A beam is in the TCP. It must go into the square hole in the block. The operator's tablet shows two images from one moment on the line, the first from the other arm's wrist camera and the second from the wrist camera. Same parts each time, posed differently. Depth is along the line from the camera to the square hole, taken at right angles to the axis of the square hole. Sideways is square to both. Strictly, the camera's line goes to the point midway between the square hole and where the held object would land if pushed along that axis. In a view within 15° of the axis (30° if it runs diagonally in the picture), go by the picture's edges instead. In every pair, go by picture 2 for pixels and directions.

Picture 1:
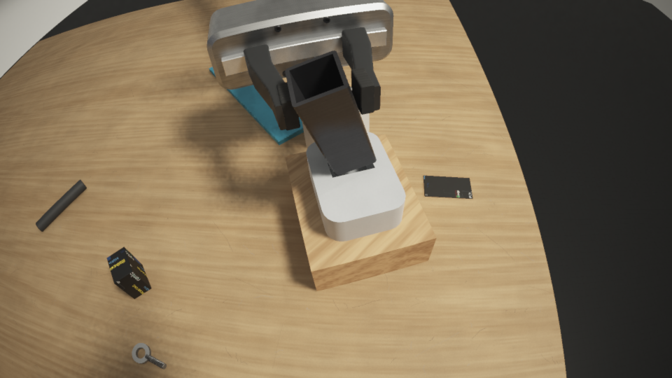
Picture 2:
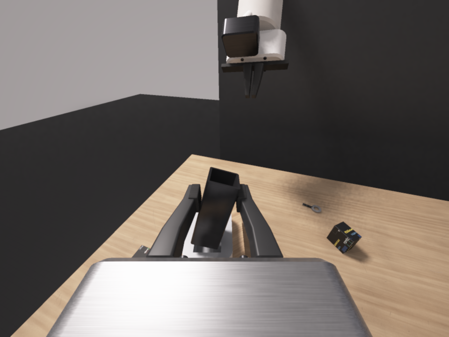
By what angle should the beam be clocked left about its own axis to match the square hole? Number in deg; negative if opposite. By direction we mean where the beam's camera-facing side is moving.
-3.0
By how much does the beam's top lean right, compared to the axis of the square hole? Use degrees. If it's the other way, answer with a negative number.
17.0
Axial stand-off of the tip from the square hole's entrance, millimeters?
6 mm

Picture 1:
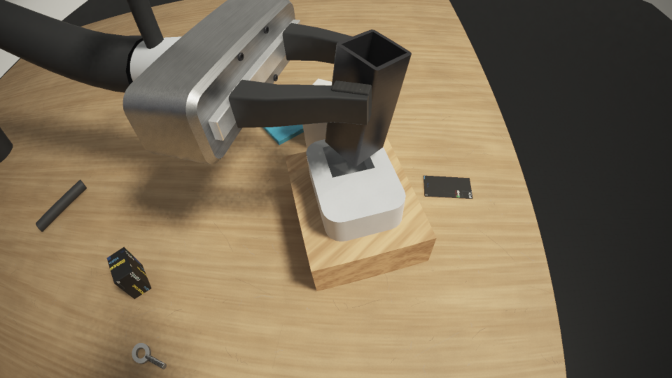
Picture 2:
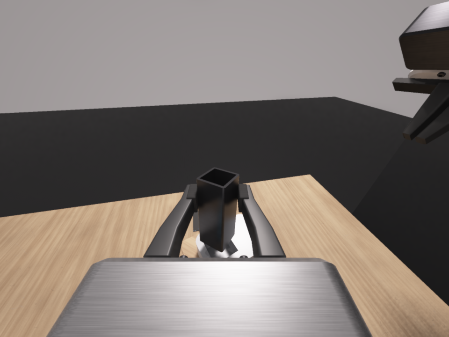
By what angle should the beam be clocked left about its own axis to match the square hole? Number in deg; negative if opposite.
29.2
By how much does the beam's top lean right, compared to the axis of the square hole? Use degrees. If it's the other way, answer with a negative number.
2.3
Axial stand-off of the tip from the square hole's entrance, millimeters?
12 mm

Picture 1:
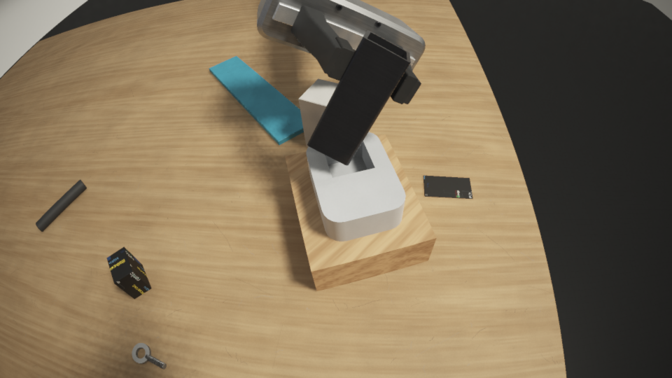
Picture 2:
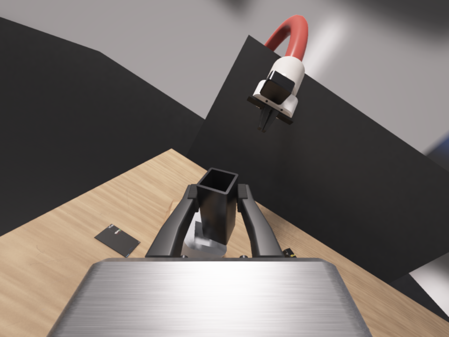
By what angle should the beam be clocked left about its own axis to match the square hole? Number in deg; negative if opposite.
-27.8
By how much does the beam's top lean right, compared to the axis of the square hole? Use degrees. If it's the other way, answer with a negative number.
-22.8
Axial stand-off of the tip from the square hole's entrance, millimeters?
14 mm

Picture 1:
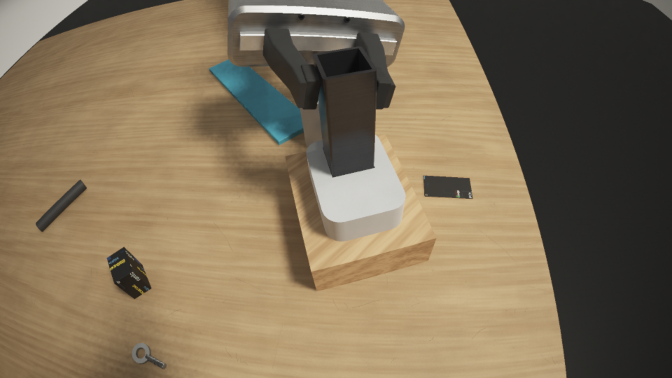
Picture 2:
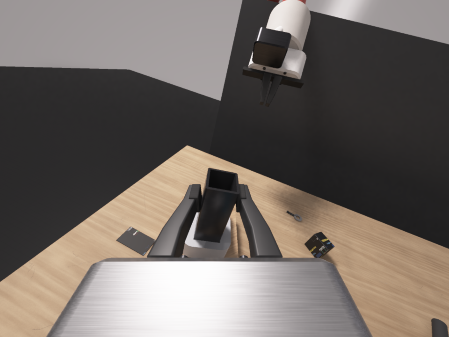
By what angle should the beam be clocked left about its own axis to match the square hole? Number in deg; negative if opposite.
0.0
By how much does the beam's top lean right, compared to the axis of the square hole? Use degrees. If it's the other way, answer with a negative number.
-0.1
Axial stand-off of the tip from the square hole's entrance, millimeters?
0 mm
